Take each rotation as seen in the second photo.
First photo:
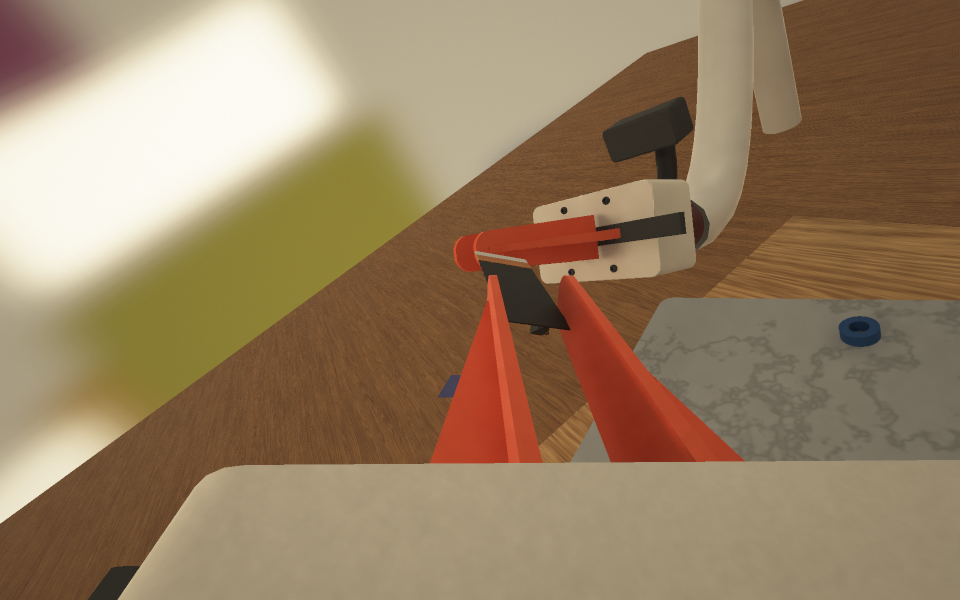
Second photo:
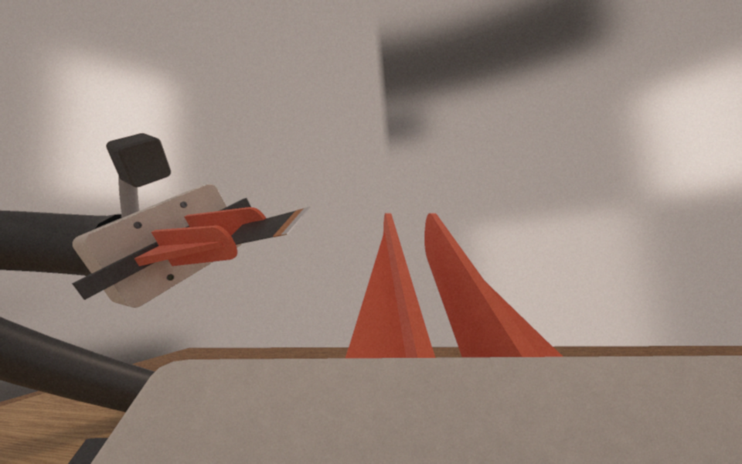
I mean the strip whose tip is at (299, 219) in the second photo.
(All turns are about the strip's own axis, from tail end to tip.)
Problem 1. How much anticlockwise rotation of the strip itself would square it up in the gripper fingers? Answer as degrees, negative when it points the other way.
-12
